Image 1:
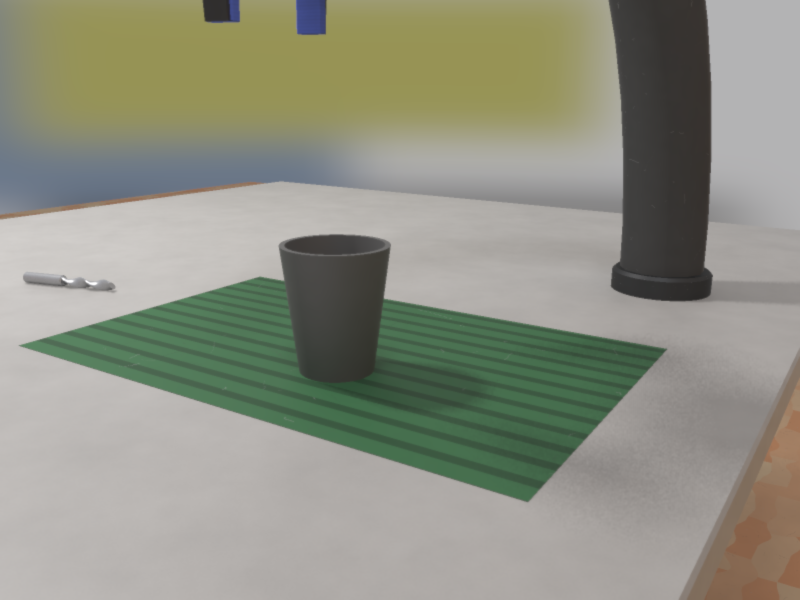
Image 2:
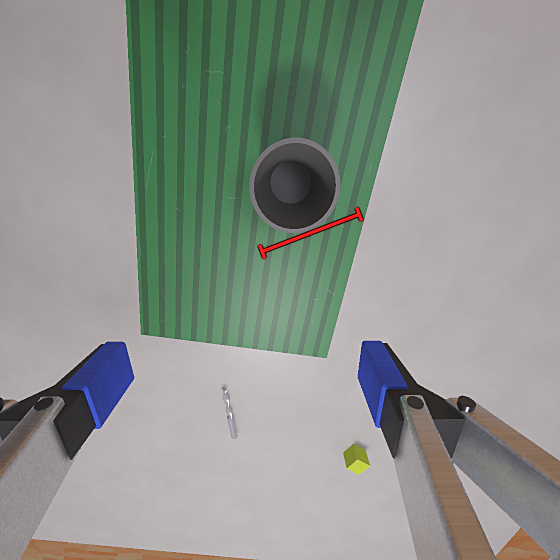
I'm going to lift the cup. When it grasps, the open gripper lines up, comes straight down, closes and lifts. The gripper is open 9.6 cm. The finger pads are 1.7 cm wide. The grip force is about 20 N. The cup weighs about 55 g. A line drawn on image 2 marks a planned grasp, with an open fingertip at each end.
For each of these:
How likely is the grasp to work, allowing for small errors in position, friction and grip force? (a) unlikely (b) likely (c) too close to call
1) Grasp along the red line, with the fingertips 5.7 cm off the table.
a
